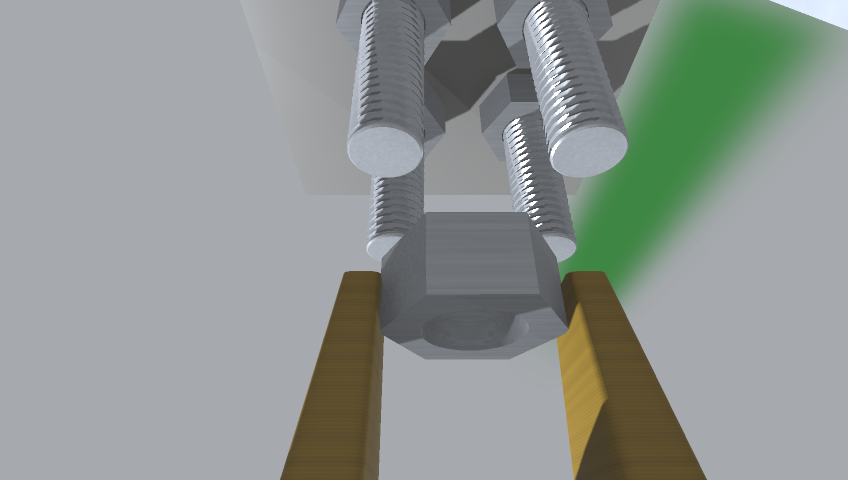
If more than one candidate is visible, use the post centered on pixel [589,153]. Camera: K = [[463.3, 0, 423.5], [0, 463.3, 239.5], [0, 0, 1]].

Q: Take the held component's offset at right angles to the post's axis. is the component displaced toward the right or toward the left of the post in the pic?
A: toward the left
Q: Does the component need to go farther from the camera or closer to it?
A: Farther from the camera, by 8.9 mm.
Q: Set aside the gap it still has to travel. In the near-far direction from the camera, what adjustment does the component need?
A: Move it farther from the camera.
